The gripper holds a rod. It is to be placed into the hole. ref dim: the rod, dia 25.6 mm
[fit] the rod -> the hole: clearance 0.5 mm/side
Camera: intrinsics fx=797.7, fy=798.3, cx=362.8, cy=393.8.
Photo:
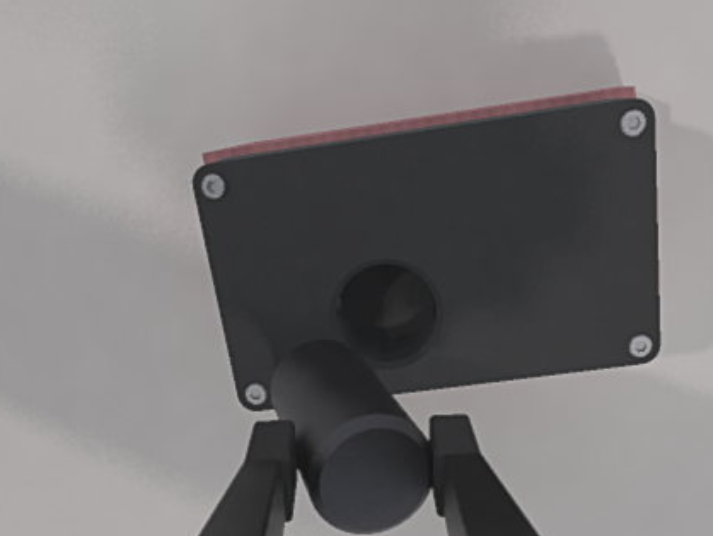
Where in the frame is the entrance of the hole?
[386, 315]
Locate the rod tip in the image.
[319, 385]
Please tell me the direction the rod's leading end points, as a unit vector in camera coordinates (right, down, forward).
[-0.24, -0.34, 0.91]
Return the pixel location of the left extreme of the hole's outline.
[336, 305]
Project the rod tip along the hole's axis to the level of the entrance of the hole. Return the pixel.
[324, 370]
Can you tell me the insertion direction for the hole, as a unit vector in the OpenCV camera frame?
[0.05, -0.34, 0.94]
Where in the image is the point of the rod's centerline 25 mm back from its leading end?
[341, 422]
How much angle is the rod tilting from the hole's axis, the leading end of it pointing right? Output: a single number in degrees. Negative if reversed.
-16
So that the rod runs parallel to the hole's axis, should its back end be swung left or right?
Left
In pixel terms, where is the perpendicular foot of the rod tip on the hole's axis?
[385, 328]
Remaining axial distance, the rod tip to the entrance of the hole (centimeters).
Hard to tell when looking along the axis: about 0.70 to 2.90 cm. A side view would help.
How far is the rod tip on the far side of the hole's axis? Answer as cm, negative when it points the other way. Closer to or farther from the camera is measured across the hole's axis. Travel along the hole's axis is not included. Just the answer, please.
+1.83
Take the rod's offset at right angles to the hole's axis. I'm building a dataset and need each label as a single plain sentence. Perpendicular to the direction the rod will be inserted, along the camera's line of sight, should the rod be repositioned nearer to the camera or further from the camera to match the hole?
It should be repositioned nearer to the camera.
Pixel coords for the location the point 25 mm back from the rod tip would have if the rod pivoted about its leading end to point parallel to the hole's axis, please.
[308, 423]
